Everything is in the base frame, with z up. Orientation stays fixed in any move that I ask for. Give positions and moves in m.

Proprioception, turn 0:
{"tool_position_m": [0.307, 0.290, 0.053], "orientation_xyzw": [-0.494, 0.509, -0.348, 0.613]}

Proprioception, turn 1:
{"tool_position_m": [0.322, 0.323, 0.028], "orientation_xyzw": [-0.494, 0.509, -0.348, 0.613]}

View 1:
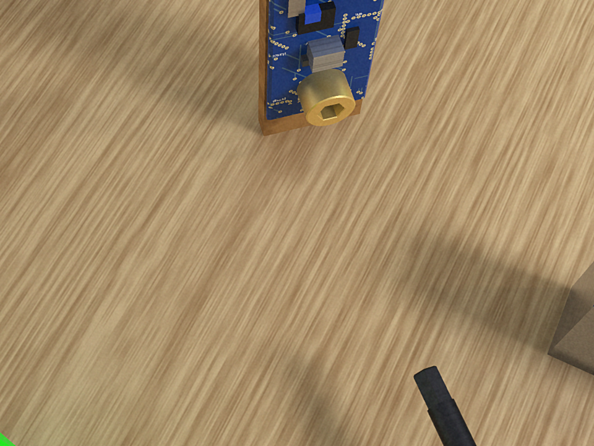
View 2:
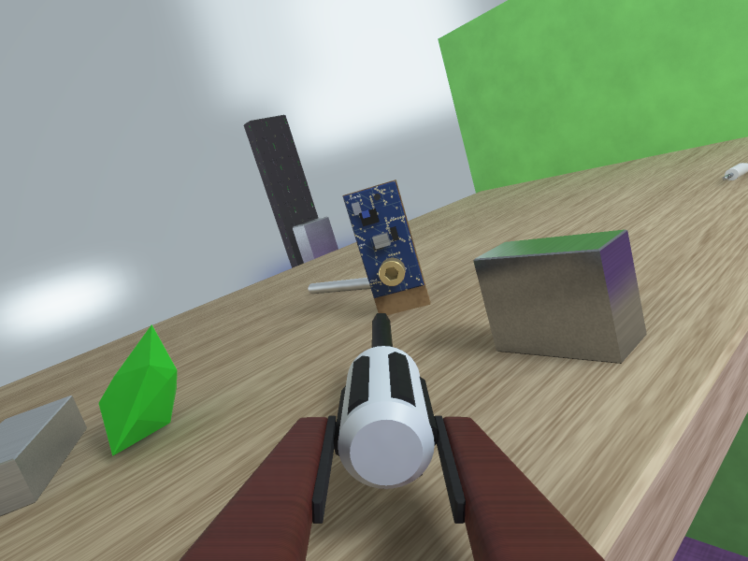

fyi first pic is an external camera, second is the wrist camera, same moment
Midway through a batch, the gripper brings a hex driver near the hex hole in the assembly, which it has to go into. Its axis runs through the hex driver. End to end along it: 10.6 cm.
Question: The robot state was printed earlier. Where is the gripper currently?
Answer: [0.322, 0.323, 0.028]
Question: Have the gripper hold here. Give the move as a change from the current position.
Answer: [0.000, 0.000, 0.000]
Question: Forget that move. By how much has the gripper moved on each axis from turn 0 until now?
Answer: [0.015, 0.033, -0.025]
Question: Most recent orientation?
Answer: [-0.494, 0.509, -0.348, 0.613]
